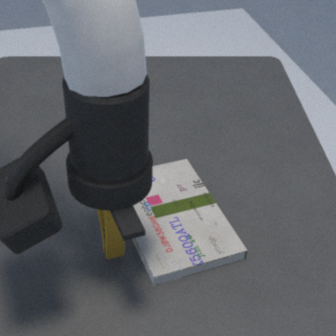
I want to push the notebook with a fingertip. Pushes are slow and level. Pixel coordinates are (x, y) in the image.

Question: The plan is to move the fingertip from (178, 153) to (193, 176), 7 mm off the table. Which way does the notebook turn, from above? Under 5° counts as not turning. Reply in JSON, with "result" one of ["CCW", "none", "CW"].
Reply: {"result": "CW"}
